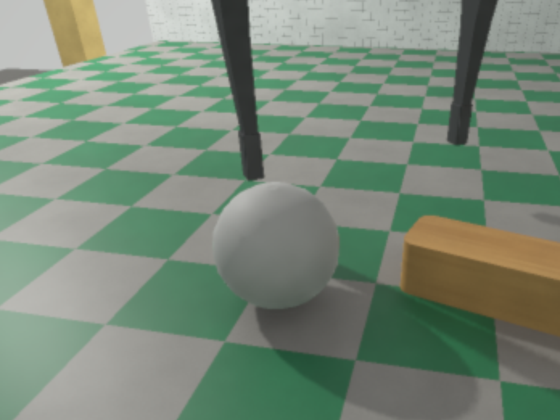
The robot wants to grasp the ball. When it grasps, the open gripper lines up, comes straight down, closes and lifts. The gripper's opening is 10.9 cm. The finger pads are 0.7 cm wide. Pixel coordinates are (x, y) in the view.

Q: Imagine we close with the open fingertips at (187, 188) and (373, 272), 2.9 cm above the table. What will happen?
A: It's held firmly, and lifts cleanly.
